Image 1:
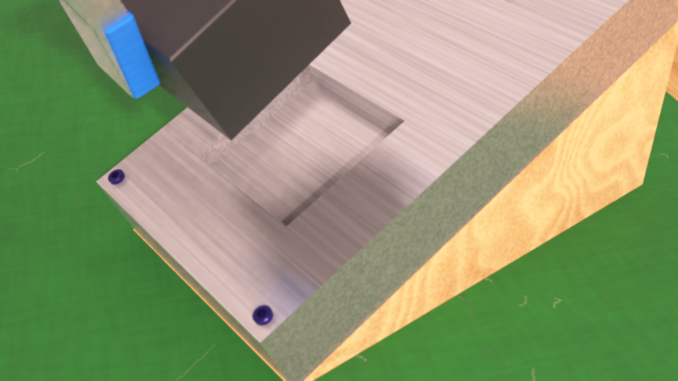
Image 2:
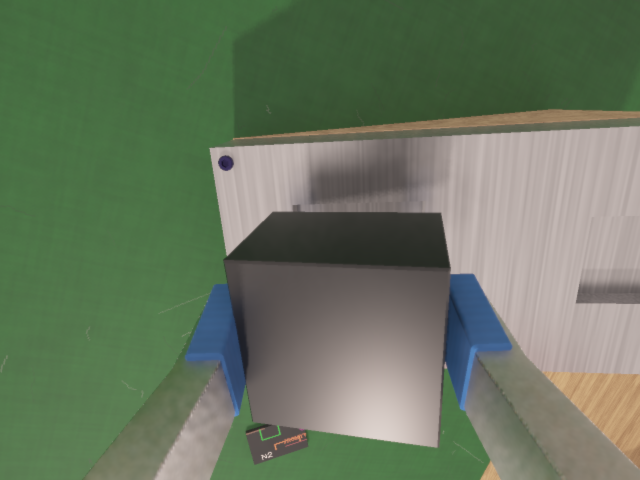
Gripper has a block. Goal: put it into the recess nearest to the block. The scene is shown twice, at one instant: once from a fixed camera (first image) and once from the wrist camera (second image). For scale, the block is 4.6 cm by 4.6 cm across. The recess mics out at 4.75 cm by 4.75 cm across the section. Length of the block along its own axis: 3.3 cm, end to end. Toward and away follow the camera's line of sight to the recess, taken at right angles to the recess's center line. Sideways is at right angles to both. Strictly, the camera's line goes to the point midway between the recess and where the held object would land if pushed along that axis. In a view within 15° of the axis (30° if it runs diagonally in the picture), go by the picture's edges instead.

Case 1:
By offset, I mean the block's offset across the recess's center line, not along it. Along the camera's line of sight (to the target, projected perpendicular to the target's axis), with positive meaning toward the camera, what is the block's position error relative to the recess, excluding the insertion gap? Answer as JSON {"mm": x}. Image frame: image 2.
{"mm": 7.7}

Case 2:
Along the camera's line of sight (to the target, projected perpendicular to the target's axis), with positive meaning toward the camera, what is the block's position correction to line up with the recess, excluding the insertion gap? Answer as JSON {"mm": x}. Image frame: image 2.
{"mm": -7.7}

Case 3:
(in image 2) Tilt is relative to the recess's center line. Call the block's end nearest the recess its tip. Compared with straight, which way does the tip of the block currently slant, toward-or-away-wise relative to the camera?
Toward the camera

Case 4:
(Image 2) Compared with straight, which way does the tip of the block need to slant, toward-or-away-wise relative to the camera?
Away from the camera

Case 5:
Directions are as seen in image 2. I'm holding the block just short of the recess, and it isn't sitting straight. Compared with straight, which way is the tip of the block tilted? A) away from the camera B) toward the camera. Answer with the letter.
B

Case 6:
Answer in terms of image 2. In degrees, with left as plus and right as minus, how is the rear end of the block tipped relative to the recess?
+6°

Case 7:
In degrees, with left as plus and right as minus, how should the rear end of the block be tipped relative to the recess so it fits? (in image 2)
-6°
